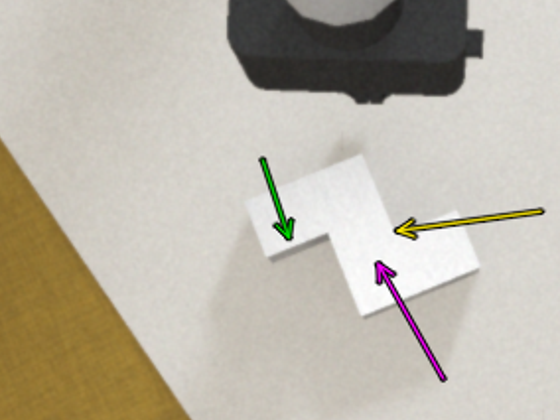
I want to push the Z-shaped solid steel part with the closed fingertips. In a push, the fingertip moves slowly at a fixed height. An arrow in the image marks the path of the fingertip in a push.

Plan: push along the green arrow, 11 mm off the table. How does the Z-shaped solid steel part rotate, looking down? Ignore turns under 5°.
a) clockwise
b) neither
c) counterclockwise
c
